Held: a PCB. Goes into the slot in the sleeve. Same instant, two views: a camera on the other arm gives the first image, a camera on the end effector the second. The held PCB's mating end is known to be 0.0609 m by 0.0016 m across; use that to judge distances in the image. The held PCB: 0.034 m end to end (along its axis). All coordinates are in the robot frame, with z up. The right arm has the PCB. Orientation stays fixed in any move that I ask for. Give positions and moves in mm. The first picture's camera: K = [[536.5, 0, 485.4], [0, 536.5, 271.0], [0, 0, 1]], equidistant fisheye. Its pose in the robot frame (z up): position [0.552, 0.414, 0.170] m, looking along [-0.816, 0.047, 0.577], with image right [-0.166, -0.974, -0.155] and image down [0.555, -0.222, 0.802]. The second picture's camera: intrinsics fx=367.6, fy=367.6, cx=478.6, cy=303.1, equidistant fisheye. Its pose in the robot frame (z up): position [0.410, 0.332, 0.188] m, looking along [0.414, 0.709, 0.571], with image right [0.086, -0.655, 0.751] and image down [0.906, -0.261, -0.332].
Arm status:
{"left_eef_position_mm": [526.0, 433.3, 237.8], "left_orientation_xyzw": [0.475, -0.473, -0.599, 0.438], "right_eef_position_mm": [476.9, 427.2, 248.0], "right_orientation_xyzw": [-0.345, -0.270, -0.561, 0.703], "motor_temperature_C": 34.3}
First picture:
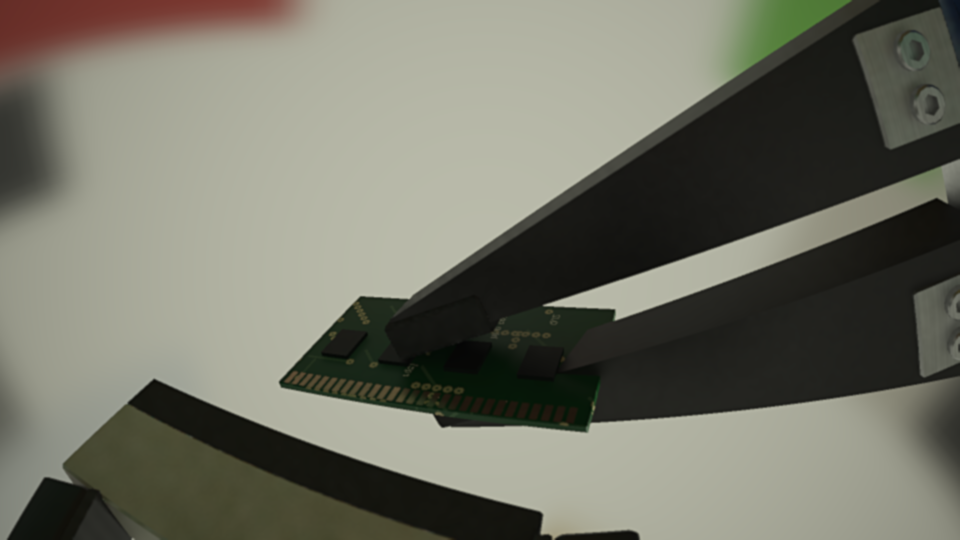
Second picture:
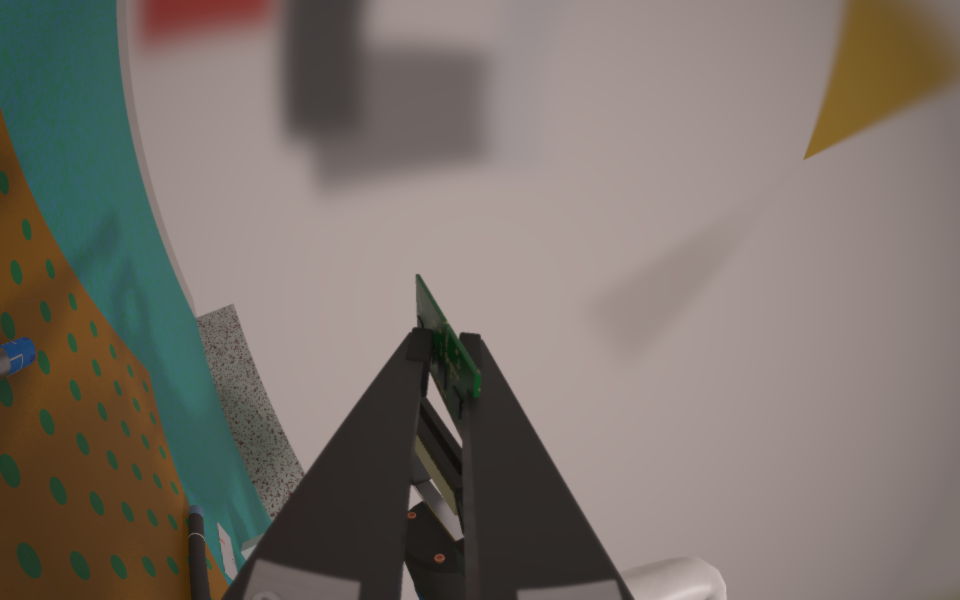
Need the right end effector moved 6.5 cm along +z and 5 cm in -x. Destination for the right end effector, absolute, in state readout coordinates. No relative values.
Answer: [426.9, 427.2, 313.0]

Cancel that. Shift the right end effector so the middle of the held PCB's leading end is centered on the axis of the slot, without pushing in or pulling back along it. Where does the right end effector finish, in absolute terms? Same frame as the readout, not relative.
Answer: [475.5, 434.8, 246.1]
